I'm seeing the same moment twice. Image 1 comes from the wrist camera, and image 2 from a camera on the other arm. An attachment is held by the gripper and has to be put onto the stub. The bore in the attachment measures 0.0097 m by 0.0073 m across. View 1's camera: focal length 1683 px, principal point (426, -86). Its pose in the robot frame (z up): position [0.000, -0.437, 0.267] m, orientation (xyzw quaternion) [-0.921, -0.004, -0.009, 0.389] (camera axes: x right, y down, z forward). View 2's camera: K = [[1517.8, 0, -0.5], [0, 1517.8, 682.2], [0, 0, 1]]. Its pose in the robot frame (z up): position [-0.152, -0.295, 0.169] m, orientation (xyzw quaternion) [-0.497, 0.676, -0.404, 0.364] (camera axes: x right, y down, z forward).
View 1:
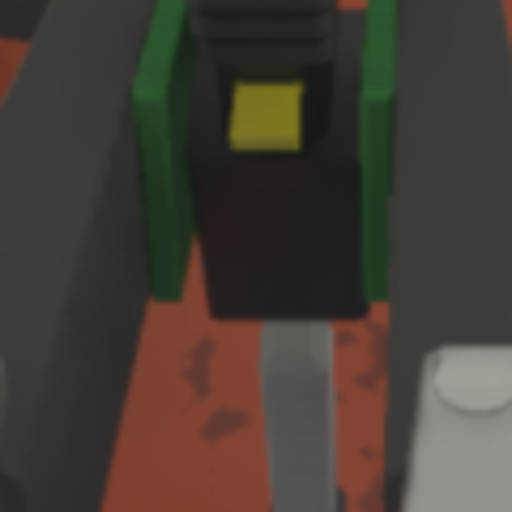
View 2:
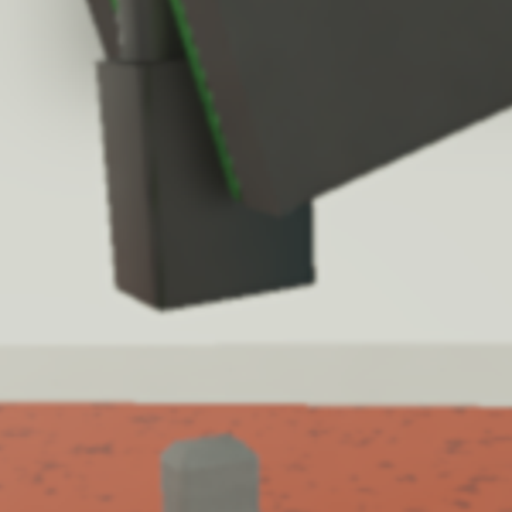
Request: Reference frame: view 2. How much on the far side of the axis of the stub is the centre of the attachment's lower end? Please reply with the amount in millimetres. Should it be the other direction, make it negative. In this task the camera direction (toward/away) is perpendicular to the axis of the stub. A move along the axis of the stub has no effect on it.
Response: 1

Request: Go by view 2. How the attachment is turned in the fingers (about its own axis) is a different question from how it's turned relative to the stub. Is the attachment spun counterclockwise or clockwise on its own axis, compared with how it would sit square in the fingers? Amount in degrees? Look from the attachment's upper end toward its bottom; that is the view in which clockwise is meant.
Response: 0°

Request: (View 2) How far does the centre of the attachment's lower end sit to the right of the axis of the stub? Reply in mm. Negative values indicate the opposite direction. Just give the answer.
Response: 1

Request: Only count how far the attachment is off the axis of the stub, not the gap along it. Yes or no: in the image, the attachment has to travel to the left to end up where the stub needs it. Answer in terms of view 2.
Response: Yes

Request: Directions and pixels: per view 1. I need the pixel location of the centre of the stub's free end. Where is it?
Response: (294, 324)

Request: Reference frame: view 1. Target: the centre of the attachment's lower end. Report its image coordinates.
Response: (294, 244)

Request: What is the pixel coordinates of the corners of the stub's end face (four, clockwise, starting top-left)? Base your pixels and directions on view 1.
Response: (276, 295), (316, 296), (313, 354), (271, 353)

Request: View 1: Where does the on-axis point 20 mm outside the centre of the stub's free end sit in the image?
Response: (286, 199)

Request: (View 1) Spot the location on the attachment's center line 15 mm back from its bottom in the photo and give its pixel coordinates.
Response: (284, 134)

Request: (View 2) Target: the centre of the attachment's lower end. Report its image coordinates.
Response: (212, 288)

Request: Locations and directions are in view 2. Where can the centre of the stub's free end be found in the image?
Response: (208, 440)

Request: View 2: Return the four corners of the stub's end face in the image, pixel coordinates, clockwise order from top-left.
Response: (172, 440), (230, 431), (245, 440), (185, 450)

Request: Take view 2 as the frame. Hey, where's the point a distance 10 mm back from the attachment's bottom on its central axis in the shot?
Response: (206, 182)

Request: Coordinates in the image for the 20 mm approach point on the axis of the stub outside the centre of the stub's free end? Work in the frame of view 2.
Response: (201, 238)

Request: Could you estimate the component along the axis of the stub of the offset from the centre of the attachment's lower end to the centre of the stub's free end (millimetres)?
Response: 15

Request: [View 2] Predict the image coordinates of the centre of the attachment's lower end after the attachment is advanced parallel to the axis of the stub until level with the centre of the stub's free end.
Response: (217, 437)

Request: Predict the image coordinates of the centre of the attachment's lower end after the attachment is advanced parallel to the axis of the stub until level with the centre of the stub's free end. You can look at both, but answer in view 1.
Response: (299, 336)

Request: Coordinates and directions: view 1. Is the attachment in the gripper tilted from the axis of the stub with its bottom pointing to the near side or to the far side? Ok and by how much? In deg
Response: 2° to the near side
